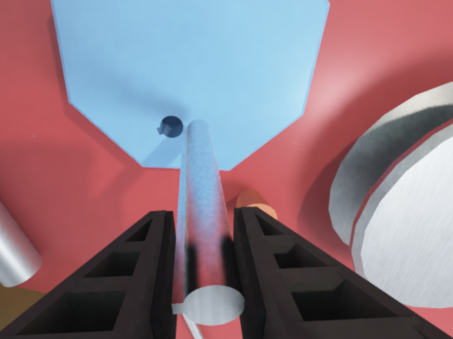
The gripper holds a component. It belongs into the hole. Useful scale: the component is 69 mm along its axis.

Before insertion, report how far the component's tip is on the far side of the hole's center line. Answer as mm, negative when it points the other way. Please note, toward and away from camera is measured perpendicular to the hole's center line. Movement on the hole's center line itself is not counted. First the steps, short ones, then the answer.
Leading end at (198, 130), hole at (171, 126)
Gap along the axis ≈ 11.1 mm
Pushed straight in, it lands at (198, 120)
Its miss has a component of 9.2 px towards the camera
Scale that way ≈ 2.39 px/mm
Offset = 9.2 / 2.39 = 3.8 mm
So: -3.8
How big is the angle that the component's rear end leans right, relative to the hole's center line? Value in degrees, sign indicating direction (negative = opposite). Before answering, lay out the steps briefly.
Leading end at (198, 130)
50 mm back along its center line: (206, 217)
If it were straight, that would be at (201, 218)
The difference has a component of 4.6 px right
At about 5.05 px/mm, that's 4.6 / 5.05 = 0.9 mm
Its rear end leans asin(0.9 / 50) = 1° that way, so its leading end points left
So: 1
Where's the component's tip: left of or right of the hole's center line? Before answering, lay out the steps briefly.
Leading end at (198, 130), hole at (171, 126)
Gap along the axis ≈ 11.1 mm
Pushed straight in, it lands at (198, 120)
Its miss has a component of 25.9 px right
Scale that way ≈ 2.51 px/mm
Offset = 25.9 / 2.51 = 10.3 mm
So: right
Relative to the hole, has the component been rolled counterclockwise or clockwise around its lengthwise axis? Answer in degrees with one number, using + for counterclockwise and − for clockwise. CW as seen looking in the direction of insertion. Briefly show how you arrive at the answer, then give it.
Across its leading end, its midline runs from (185, 131) to (212, 129)
Matched to the hole, that would run from (186, 134) to (211, 126)
So it's rolled about 17° clockwise
So: -17
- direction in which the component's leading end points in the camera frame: [-0.05, -0.47, 0.88]
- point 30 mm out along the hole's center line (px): (163, 160)
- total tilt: 1°
